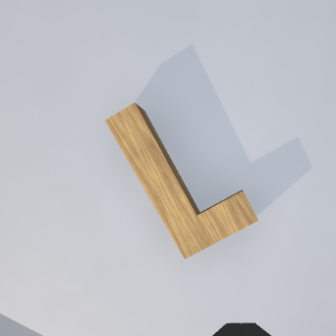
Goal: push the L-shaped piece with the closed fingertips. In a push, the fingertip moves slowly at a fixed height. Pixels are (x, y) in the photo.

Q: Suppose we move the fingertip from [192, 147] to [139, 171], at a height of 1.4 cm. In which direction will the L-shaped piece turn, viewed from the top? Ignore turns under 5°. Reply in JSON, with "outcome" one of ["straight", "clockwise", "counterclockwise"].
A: {"outcome": "counterclockwise"}
